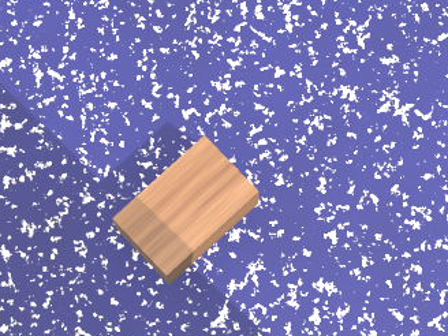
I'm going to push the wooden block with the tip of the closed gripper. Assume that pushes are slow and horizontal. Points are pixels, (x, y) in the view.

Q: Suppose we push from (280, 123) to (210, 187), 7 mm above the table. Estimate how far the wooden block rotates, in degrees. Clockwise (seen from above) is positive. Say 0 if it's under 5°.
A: 0
